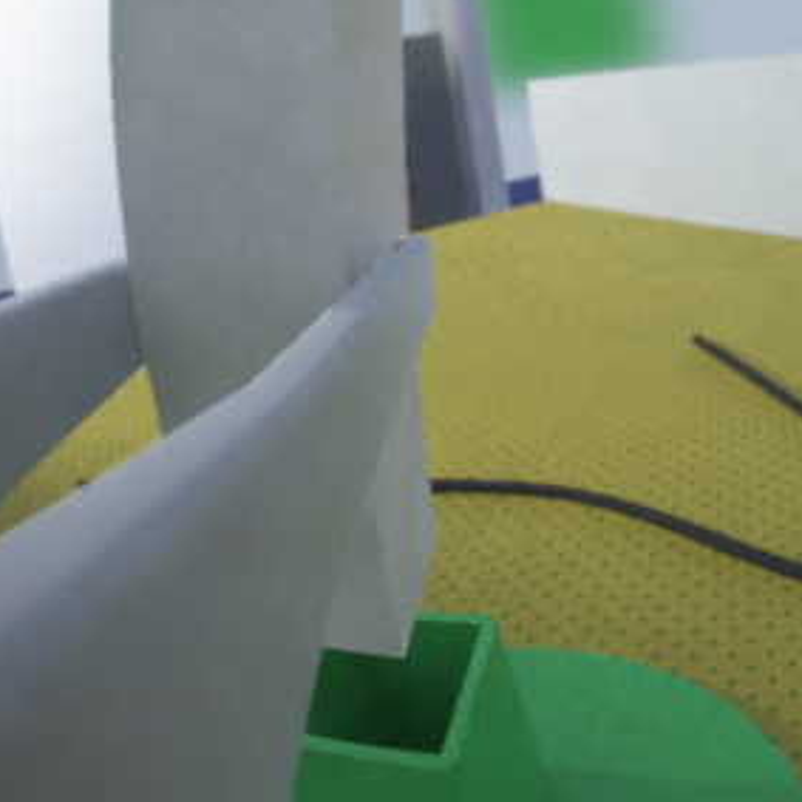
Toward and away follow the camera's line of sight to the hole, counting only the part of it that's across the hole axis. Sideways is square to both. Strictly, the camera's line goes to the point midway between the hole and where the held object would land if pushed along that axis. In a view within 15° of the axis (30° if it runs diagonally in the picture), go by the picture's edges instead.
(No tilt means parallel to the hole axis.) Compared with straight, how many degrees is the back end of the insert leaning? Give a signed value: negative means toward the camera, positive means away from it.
-6°
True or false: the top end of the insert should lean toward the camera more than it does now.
False
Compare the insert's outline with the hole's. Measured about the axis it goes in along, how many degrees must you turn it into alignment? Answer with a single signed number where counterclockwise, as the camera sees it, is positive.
-5 degrees
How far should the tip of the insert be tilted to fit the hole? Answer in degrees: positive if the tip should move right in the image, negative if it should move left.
+6°
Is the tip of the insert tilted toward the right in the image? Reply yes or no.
no
